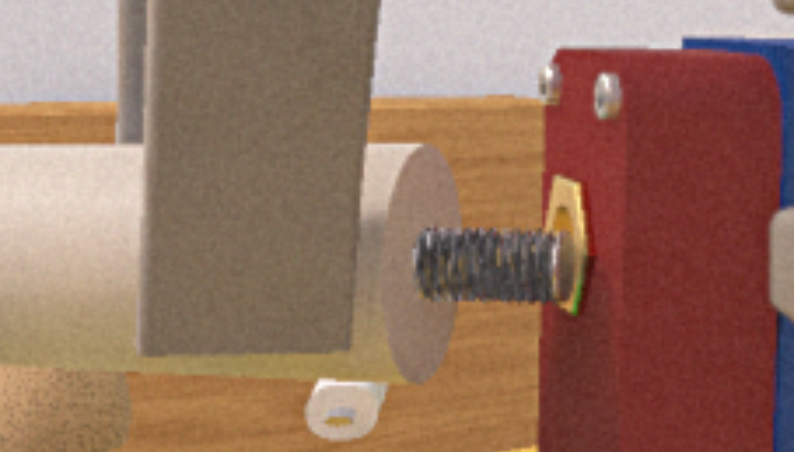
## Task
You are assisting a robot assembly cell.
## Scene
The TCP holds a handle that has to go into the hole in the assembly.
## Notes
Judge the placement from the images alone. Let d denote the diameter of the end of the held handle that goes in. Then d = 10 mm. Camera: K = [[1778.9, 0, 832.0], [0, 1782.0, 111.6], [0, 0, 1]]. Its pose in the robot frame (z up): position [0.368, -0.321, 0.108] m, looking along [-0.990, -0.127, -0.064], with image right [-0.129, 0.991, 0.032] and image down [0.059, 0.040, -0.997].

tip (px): (567, 266)
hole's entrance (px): (562, 244)
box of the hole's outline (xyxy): [551, 204, 574, 284]
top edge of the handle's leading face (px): (568, 229)
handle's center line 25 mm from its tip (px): (380, 262)
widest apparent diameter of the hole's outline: 81 px
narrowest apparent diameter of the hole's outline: 23 px
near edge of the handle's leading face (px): (557, 266)
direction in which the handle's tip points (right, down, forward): [0.99, 0.01, -0.11]
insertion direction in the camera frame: [0.91, 0.00, 0.42]
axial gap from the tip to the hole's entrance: 2.5 mm
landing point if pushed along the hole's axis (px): (585, 266)
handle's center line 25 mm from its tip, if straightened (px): (370, 273)
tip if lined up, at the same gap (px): (544, 245)
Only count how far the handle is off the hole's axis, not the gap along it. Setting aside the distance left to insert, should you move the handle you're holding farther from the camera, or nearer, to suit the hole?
Farther
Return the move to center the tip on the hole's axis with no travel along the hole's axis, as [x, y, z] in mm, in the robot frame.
[-9.1, -5.7, 1.3]
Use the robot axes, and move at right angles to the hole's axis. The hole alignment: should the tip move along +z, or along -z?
+z
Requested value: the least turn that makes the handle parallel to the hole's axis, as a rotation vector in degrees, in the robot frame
[-1, -1, 31]
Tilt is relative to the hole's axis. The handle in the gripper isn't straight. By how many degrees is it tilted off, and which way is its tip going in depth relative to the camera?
31°, tip toward the camera
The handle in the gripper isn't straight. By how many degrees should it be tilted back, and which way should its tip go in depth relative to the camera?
31°, tip away from the camera
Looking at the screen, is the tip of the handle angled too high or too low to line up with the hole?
Too low
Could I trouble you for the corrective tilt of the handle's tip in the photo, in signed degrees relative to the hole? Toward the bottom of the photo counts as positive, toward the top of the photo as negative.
-3°
